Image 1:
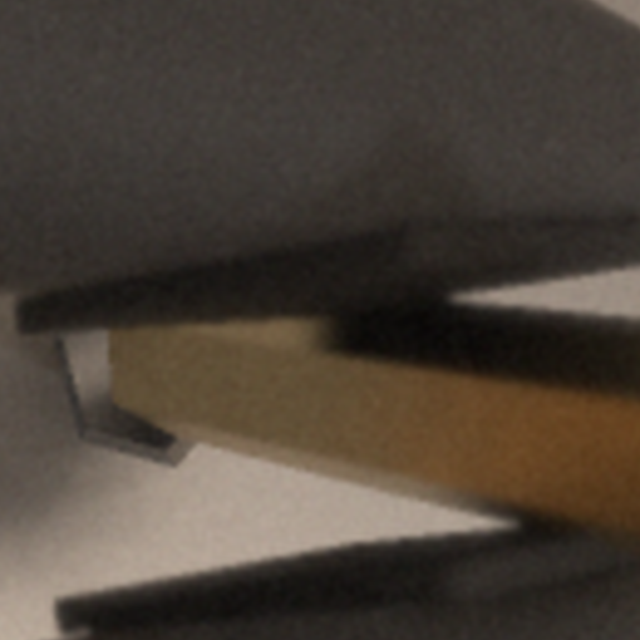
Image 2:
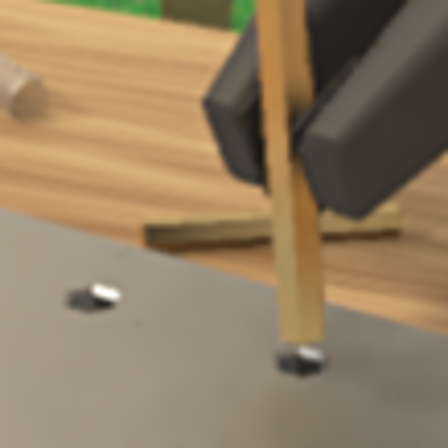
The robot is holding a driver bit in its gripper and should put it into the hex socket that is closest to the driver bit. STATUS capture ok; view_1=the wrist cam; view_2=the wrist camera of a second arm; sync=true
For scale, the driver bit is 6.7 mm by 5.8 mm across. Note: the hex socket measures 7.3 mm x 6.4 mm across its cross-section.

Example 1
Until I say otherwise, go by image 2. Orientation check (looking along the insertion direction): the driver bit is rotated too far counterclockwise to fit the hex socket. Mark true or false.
False
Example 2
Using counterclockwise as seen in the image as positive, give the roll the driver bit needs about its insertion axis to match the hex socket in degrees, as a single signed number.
9
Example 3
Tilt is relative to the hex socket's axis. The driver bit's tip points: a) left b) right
b
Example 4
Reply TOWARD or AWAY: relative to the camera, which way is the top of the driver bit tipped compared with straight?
AWAY
